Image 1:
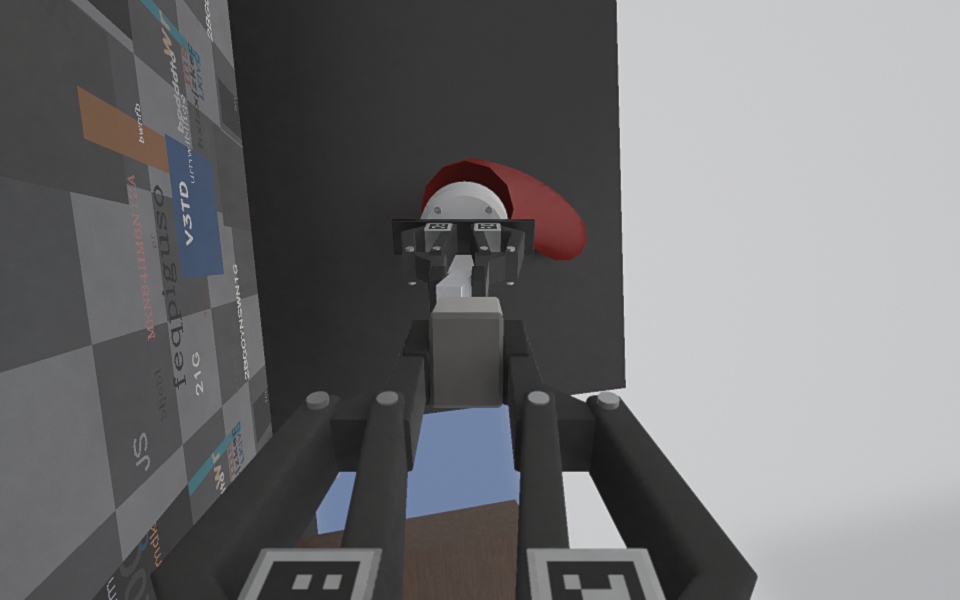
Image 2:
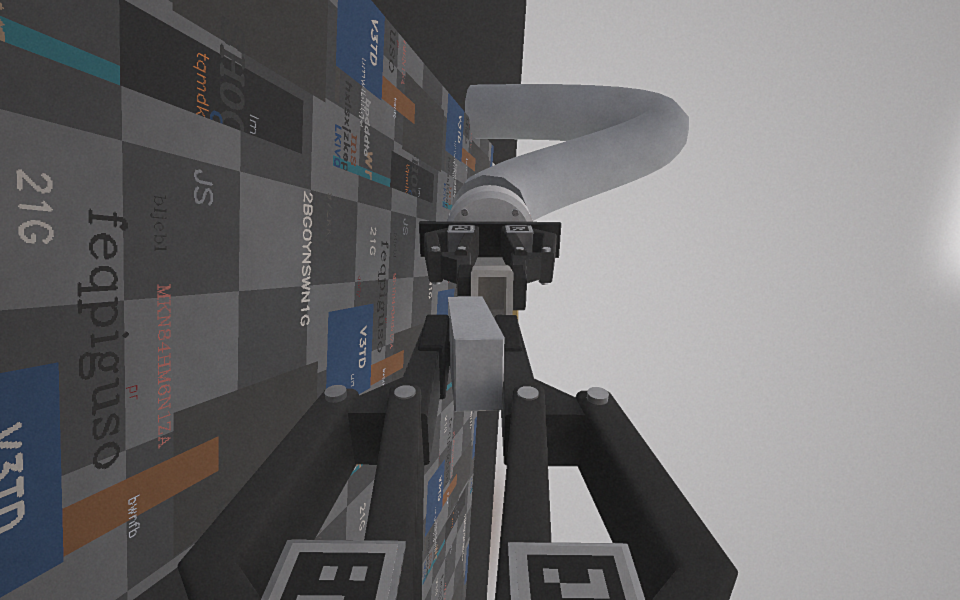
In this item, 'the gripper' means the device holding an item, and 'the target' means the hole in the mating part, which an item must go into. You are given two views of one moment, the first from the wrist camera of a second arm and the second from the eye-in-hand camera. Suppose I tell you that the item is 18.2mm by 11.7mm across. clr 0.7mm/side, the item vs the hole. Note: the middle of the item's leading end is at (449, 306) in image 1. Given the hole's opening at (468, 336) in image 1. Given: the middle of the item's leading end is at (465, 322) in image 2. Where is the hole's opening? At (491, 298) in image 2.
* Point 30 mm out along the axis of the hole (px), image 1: (470, 317)
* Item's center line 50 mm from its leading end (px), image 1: (464, 286)
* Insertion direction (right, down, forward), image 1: [0.00, 0.17, -0.99]
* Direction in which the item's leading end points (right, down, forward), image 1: [-0.10, 0.20, -0.97]
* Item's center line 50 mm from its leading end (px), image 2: (478, 371)
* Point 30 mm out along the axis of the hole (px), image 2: (493, 309)
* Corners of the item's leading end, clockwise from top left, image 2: (447, 296), (482, 296), (481, 347), (448, 347)
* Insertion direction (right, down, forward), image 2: [0.01, -0.16, 0.99]
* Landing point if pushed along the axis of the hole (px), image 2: (470, 297)
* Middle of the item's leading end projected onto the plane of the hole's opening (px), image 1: (437, 337)
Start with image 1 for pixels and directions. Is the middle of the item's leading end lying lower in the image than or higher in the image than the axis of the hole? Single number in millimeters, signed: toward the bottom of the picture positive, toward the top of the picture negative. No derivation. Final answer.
0.4
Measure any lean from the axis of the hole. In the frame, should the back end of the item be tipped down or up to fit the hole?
down
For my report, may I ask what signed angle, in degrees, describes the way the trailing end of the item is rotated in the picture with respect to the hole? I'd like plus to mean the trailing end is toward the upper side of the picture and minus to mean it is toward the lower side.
+2°
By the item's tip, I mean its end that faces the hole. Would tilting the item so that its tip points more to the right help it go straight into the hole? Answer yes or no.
yes
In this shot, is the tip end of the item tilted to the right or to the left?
It's tilted to the left.
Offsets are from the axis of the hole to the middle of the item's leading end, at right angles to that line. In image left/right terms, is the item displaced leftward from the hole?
Yes
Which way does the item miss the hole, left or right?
left
